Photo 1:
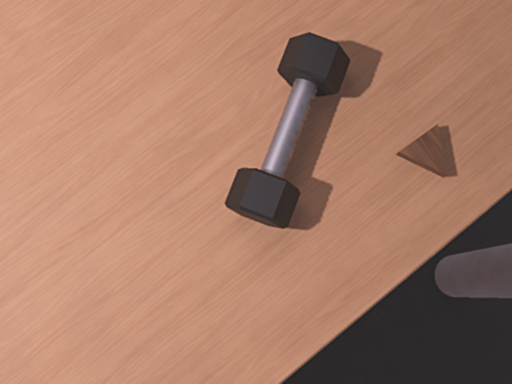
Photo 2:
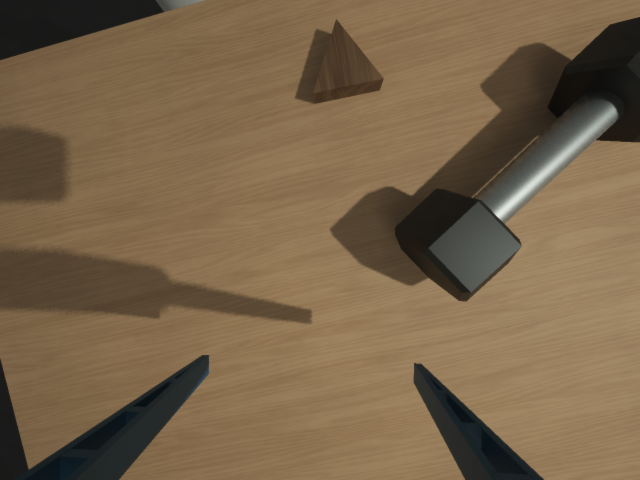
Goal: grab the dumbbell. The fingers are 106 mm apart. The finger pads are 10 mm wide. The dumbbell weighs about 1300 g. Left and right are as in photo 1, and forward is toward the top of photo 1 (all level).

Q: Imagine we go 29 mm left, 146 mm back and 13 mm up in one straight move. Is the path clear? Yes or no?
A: Yes
